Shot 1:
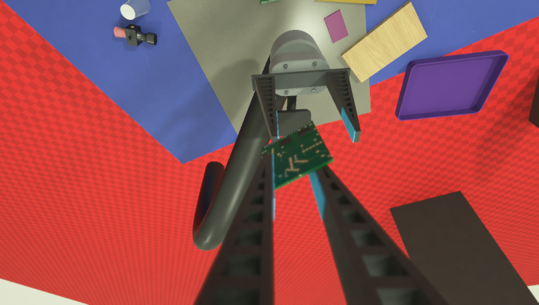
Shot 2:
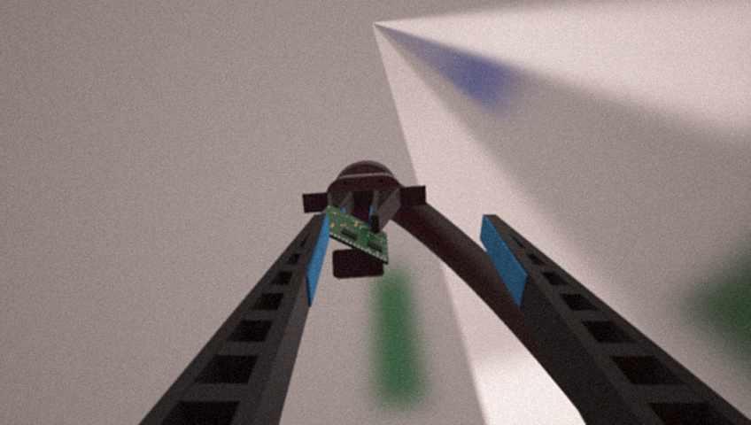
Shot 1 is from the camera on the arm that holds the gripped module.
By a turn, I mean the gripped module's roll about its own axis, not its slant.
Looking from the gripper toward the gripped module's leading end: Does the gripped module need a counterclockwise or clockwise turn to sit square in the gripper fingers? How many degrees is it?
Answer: clockwise, 31 degrees

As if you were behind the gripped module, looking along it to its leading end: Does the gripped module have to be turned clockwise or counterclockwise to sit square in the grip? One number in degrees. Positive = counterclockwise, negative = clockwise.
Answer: -31

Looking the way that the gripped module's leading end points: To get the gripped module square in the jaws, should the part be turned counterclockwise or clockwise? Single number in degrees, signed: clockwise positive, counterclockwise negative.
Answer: 31

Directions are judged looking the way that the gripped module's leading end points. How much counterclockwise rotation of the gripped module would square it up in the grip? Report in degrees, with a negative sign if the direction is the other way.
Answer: -31
